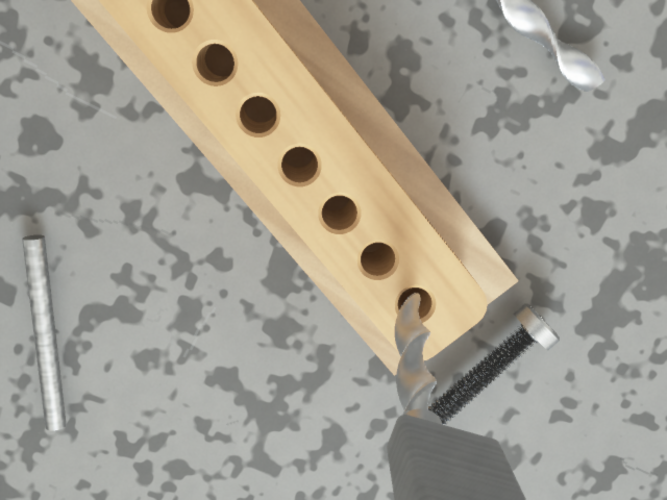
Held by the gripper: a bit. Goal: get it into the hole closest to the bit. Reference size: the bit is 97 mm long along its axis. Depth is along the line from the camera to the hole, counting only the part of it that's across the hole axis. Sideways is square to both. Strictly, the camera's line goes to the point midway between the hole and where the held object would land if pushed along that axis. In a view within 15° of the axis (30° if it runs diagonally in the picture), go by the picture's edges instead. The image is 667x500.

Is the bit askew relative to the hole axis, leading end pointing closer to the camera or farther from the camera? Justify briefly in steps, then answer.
Leading end at (410, 307)
30 mm back along its center line: (415, 366)
If it were straight, that would be at (430, 350)
The difference has a component of 8.6 px farther from the camera
At about 4.07 px/mm, that's 8.6 / 4.07 = 2.1 mm
Its rear end leans asin(2.1 / 30) = 4° that way, so its leading end points closer to the camera
Final answer: closer
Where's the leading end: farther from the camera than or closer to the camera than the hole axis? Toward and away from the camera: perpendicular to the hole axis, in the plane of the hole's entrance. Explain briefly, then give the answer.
Leading end at (410, 307), hole at (415, 304)
Gap along the axis ≈ 3.0 mm
Pushed straight in, it lands at (408, 303)
Its miss has a component of 4.1 px closer to the camera
Scale that way ≈ 3.56 px/mm
Offset = 4.1 / 3.56 = 1.2 mm
Final answer: closer
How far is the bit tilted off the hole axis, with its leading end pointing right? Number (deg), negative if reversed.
9
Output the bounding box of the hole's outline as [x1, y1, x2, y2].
[398, 288, 432, 321]
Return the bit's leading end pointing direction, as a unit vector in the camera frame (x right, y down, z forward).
[0.04, -0.38, 0.92]
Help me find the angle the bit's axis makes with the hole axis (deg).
10
